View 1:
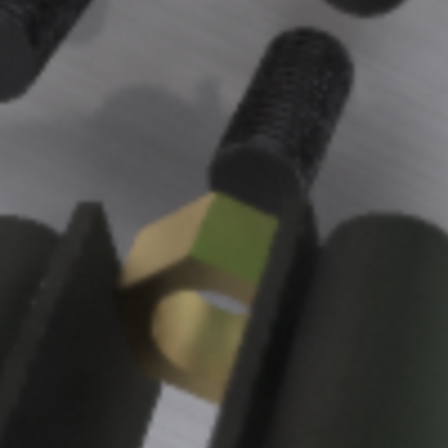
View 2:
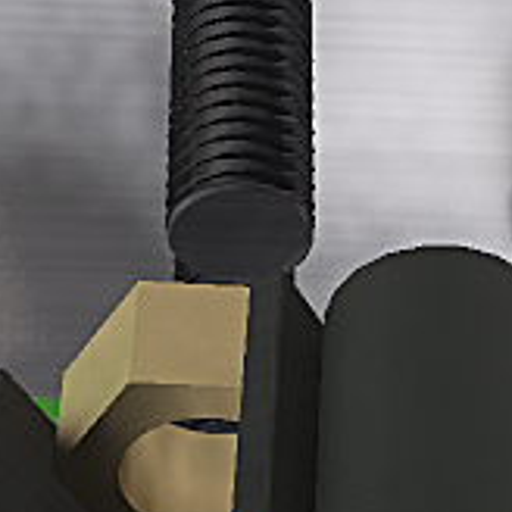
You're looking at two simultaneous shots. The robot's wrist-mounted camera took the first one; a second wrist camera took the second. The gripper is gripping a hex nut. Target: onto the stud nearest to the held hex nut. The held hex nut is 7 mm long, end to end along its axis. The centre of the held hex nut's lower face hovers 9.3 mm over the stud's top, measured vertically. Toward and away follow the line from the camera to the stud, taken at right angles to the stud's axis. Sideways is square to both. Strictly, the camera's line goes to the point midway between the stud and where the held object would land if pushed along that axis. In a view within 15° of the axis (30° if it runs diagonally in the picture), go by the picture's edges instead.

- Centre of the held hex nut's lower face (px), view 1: (236, 270)
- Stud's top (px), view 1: (255, 187)
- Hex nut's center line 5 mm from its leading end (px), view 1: (218, 318)
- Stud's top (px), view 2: (240, 238)
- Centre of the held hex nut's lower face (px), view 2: (216, 375)
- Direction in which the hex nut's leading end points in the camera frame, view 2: [-0.03, -0.76, 0.64]
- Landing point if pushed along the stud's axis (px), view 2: (218, 233)
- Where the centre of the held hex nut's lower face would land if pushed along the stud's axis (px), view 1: (267, 196)

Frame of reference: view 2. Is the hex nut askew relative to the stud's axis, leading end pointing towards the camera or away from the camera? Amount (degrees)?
Away, 6.0°

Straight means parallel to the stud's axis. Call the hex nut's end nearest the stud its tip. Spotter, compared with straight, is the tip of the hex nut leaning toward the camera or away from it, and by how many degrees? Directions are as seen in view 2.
Away from the camera, 6.0°

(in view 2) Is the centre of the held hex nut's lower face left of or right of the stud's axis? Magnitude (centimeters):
Left, 0.11 cm

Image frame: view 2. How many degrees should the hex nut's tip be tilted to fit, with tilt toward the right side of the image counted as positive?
-1.6°

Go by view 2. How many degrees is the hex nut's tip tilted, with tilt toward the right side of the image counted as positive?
1.6°

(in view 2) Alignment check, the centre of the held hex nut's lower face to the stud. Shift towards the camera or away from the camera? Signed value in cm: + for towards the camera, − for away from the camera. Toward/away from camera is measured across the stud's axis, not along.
-0.03

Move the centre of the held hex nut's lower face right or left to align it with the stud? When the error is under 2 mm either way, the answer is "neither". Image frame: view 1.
neither

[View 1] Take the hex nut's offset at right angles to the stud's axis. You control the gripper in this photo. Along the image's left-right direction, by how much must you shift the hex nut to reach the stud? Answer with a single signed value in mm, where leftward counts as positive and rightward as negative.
+1.1 mm
